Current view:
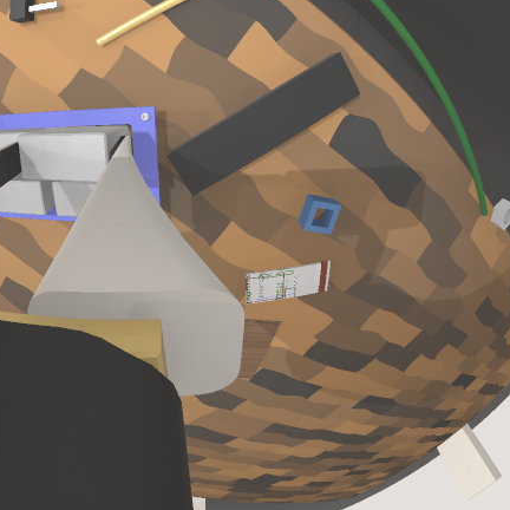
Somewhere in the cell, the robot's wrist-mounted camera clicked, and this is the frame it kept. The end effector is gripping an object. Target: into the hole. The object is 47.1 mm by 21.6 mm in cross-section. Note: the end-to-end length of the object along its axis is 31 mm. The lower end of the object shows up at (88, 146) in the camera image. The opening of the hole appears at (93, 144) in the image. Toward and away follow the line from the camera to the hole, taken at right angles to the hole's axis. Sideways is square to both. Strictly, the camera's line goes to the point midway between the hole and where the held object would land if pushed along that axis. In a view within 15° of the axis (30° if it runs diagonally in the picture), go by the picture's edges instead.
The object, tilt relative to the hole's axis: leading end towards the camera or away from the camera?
Towards

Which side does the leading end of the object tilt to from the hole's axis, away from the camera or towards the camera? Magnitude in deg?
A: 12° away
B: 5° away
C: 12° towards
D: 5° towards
D

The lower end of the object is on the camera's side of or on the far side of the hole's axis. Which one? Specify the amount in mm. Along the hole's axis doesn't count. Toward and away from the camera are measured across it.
4.2 mm to the camera's side

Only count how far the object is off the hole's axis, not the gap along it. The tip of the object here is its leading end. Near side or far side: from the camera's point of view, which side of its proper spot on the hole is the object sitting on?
Near side

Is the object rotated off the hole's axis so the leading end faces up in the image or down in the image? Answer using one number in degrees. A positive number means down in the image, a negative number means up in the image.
+5

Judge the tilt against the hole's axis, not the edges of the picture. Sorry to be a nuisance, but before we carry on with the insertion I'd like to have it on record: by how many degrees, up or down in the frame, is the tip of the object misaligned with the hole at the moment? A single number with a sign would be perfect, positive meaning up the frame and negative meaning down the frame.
-5°

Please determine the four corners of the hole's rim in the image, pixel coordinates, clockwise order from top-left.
(55, 127), (131, 123), (134, 162), (59, 163)

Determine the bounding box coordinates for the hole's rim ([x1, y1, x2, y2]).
[55, 123, 134, 163]

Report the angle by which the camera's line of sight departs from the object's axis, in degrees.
28

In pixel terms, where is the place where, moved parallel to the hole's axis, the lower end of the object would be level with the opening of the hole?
(98, 140)

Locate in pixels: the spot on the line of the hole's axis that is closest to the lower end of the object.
(83, 150)
